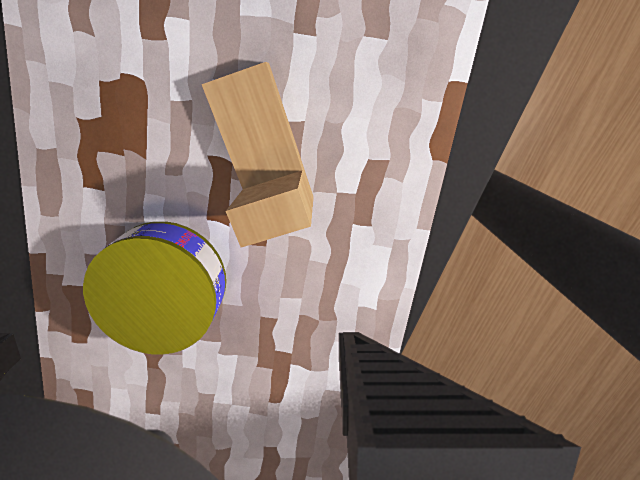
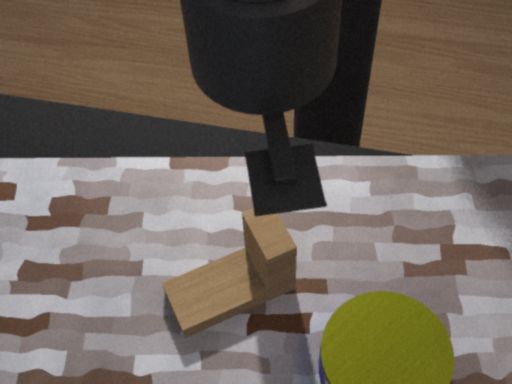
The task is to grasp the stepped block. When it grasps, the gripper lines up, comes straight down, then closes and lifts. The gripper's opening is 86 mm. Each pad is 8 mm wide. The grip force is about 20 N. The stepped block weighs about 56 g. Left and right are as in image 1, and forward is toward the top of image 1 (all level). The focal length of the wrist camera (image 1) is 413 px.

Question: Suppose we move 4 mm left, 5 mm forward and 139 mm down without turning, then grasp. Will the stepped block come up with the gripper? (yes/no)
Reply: yes

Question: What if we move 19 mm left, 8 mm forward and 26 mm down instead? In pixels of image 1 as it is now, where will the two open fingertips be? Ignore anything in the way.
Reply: (8, 277) and (276, 276)

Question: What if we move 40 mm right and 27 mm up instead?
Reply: (120, 426) and (538, 425)

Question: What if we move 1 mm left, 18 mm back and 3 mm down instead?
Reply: (36, 393) and (332, 392)

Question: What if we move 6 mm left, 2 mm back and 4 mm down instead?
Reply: (8, 342) and (316, 341)
